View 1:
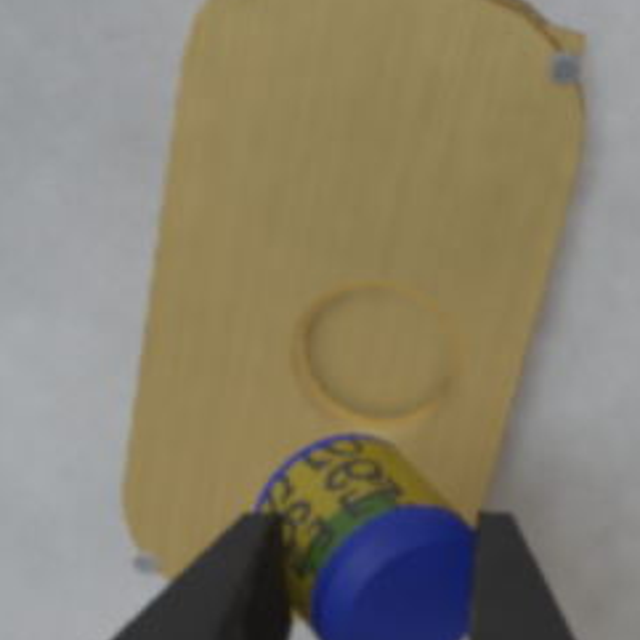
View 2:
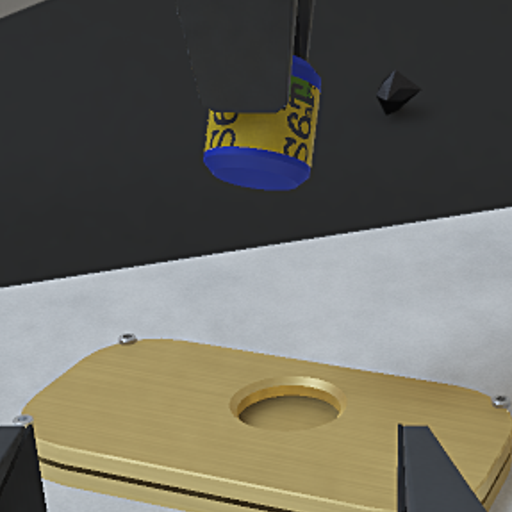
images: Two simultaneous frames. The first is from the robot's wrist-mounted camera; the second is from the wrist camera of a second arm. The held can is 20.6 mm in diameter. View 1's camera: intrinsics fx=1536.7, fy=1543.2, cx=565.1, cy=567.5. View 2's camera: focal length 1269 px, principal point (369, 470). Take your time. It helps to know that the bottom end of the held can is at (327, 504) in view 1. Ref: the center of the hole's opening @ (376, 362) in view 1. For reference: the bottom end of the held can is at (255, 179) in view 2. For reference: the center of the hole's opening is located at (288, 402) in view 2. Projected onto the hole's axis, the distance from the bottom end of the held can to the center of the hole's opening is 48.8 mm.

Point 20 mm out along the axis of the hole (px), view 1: (361, 426)
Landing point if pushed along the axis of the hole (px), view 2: (266, 402)
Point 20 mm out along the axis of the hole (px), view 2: (285, 316)
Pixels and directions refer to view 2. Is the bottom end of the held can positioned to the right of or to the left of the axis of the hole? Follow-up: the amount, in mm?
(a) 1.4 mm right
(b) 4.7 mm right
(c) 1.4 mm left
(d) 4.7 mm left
d
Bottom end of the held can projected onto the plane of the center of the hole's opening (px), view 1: (372, 332)
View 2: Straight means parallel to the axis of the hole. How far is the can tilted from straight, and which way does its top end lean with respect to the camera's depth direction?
31 degrees, top end away from the camera
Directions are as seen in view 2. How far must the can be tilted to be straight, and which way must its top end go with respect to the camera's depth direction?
31 degrees, top end toward the camera
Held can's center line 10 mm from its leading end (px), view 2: (261, 128)
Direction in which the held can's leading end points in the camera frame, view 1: [-0.52, -0.52, 0.67]
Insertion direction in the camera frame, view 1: [0.00, -0.54, 0.84]
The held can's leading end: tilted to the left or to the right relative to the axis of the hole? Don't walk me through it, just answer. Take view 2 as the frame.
Left
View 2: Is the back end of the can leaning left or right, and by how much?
Right, 10°
